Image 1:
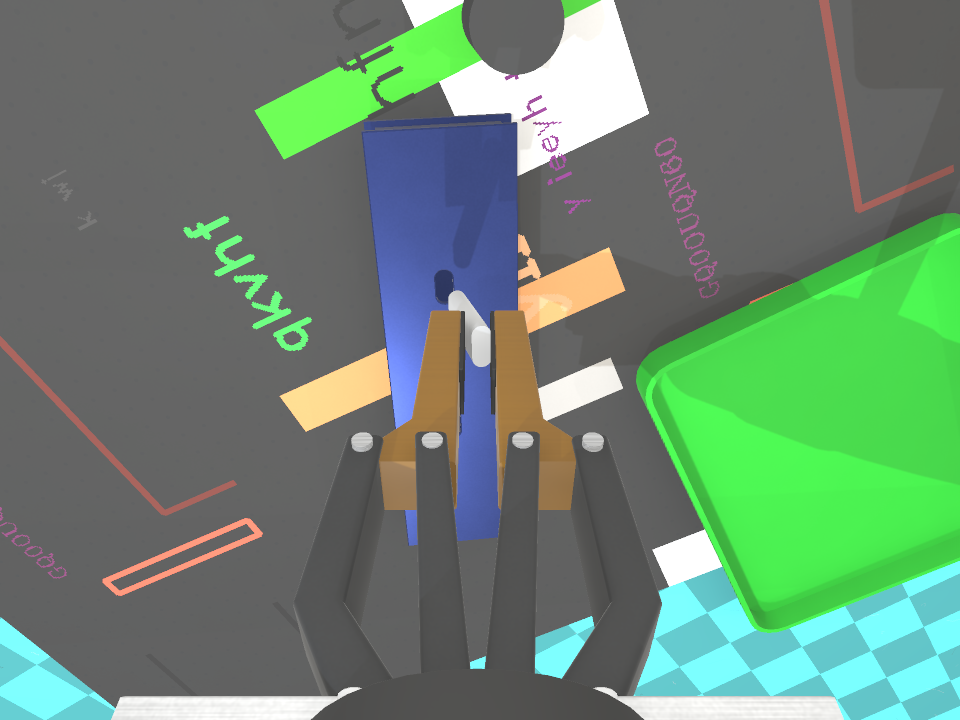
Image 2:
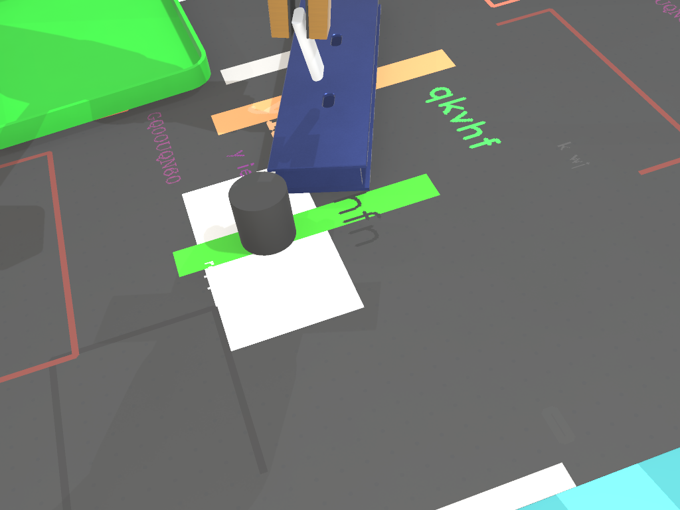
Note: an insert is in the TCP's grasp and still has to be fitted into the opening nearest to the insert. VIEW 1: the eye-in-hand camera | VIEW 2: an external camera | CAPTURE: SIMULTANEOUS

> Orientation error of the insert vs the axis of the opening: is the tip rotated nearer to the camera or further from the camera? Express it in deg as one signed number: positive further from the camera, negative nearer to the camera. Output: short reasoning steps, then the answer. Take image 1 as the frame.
Tip at (457, 308)
30 mm back along its center line: (477, 339)
If it were straight, that would be at (464, 354)
The difference has a component of 12.2 px nearer to the camera
At about 3.05 px/mm, that's 12.2 / 3.05 = 4.0 mm
Its back end leans asin(4.0 / 30) = 8° that way, so its tip points further from the camera
Answer: 8

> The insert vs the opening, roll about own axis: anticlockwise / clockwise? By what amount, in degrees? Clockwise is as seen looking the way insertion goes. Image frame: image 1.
2° clockwise

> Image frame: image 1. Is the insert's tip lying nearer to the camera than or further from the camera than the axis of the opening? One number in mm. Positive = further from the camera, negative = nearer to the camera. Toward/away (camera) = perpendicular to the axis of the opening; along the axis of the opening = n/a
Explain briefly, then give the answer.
Image 1: tip at (457, 308), opening at (444, 287)
Image 2: tip at (318, 72), opening at (328, 100)
Let g be the gap along the axis, d the offset away from image 1's camera, and s the offset to the right in image 1
s ≈ 3.2 mm
In image 1 it looks 7.4 mm out along the axis: 0.41 g + 0.91 d - 0.01 s = 7.4
In image 2 it looks 14.1 mm out along the axis: 0.82 g + 0.57 d + 0.05 s = 14.1
Solving: g = 16.5 mm, d = 0.7 mm
Answer: 0.7

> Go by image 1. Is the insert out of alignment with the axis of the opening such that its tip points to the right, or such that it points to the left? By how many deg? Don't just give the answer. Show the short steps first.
Tip at (457, 308)
30 mm back along its center line: (477, 339)
If it were straight, that would be at (464, 354)
The difference has a component of 14.6 px to the right
At about 3.5 px/mm, that's 14.6 / 3.5 = 4.2 mm
Its back end leans asin(4.2 / 30) = 8° that way, so its tip points to the left
Answer: 8° left
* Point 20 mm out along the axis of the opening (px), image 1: (447, 313)
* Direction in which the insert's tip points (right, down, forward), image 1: [-0.21, -0.35, 0.91]
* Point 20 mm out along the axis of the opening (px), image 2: (323, 67)
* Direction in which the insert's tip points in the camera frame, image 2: [0.25, 0.57, 0.78]
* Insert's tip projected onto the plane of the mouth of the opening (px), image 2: (322, 99)
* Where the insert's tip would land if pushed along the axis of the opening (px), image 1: (453, 287)
